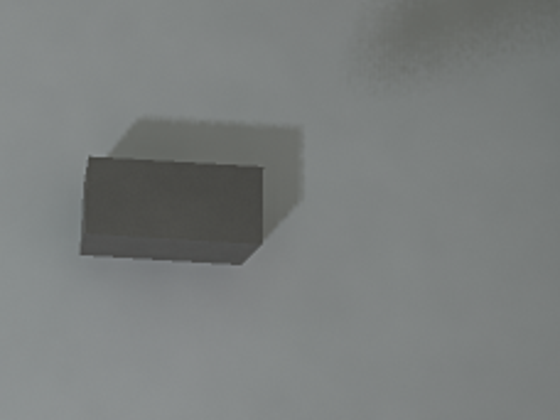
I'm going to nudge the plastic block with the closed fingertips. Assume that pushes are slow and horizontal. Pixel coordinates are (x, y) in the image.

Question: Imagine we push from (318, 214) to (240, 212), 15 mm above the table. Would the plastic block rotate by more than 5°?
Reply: No.
